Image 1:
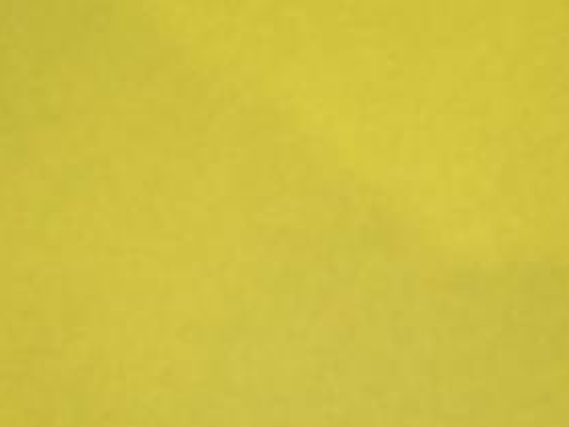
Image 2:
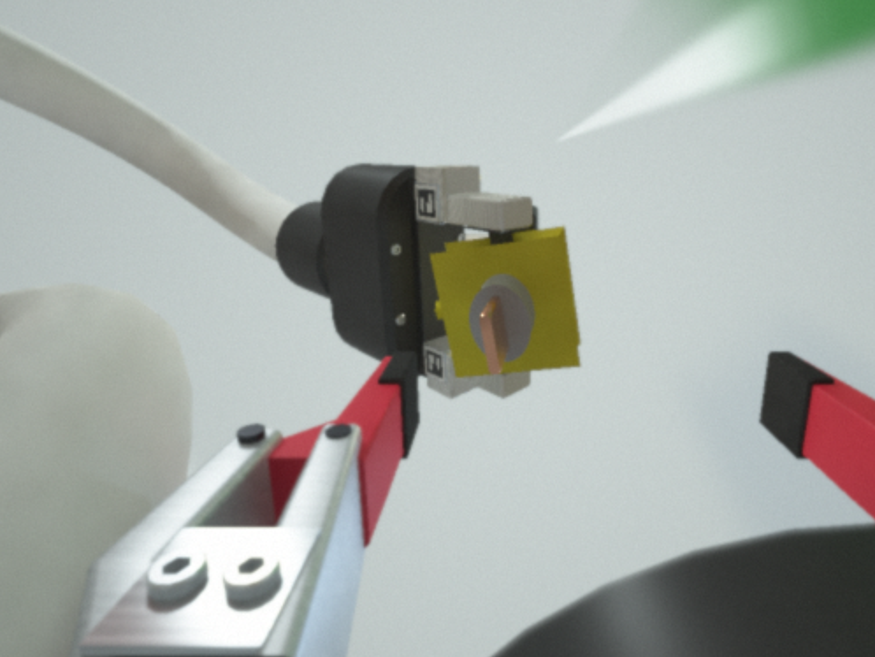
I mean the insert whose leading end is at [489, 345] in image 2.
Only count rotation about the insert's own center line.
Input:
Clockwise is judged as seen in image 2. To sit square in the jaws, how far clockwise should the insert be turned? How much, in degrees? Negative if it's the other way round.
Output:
+9.4

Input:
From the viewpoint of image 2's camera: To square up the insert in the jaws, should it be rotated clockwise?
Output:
yes

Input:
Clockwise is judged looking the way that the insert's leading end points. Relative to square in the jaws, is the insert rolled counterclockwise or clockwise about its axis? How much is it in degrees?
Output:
clockwise, 9.4°

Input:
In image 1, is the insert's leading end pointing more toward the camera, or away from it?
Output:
away
